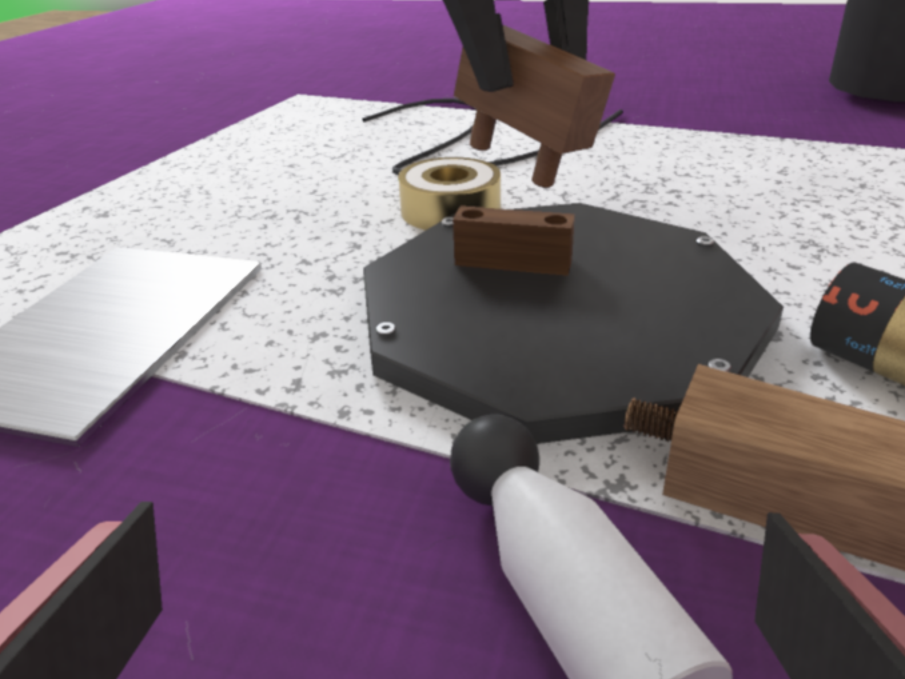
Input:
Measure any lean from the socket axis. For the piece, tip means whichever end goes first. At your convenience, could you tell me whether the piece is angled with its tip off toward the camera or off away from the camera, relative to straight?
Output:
Away
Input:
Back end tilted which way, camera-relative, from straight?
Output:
Toward the camera.
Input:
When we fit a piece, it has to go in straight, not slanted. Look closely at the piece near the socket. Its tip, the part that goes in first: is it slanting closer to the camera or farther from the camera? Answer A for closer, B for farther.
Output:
B
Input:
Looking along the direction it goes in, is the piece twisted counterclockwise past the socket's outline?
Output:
No.
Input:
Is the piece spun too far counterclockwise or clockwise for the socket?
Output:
Clockwise
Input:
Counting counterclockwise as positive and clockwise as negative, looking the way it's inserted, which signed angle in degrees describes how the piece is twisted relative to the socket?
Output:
-33°
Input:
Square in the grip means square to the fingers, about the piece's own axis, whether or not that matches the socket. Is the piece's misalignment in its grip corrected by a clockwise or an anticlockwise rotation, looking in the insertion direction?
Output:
Clockwise
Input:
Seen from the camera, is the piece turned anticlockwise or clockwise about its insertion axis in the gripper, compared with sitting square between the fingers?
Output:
Anticlockwise
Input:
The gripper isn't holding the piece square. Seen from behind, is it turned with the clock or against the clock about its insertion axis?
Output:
It's turned against the clock.
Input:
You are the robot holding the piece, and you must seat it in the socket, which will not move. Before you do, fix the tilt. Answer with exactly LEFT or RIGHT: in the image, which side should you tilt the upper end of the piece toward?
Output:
LEFT
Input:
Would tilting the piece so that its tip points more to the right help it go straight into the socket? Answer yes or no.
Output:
yes
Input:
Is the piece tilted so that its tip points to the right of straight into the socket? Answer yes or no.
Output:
no
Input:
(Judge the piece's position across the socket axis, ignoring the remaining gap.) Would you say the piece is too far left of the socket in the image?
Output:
Yes
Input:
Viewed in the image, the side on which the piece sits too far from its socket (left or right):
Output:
Left
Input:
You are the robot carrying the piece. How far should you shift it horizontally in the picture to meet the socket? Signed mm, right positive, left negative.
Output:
+1.5 mm
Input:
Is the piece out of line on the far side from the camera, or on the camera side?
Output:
On the camera side, 1.6 mm.
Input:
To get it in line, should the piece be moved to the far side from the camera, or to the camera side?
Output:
To the far side from the camera, 1.6 mm.
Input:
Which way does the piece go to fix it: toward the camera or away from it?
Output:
Away from the camera, 1.6 mm.
